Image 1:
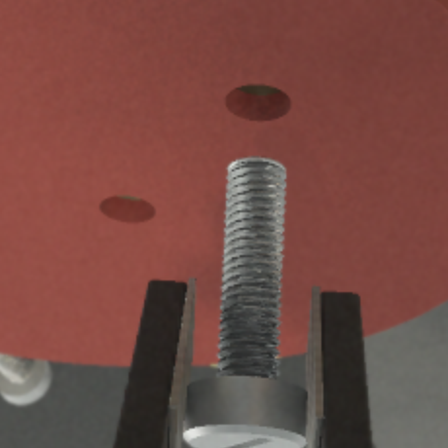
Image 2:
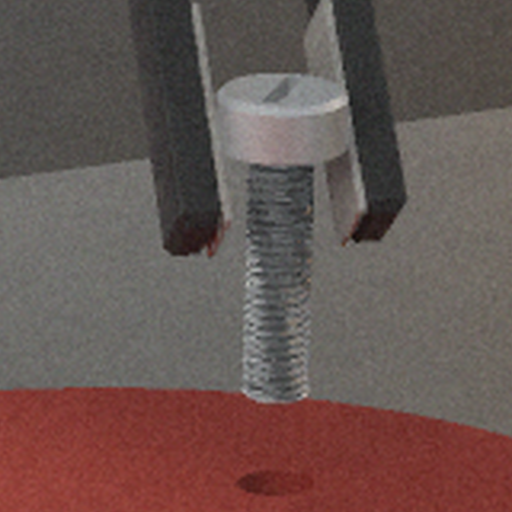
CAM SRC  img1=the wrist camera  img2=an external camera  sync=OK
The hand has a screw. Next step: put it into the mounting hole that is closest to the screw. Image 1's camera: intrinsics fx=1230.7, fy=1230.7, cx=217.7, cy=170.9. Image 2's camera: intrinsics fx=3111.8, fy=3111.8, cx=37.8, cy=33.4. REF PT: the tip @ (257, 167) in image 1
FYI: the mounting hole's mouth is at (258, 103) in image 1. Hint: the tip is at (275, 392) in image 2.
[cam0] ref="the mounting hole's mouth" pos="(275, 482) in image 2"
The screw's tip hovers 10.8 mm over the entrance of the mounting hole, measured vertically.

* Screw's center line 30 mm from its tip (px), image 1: (247, 387)
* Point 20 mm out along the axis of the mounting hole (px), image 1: (249, 230)
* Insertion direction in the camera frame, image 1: [0.07, -0.86, 0.50]
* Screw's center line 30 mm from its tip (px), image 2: (281, 150)
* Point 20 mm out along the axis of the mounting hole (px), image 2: (271, 318)
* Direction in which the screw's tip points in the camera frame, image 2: [0.00, 0.96, 0.27]
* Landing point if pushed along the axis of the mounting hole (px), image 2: (277, 480)
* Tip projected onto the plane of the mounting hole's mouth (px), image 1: (261, 100)
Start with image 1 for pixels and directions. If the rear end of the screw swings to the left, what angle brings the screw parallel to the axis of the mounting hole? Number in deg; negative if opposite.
1
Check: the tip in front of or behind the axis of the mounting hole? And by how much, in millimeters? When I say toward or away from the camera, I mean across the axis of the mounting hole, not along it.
In front, 0.7 mm
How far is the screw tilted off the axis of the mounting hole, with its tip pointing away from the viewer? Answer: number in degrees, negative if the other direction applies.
-6
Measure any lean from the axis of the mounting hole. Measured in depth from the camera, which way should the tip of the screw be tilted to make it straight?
Away from the camera
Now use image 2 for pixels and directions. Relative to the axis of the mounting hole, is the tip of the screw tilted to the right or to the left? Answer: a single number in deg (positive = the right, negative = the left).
-2
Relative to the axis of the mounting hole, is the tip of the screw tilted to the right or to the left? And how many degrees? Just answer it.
Left, 2°
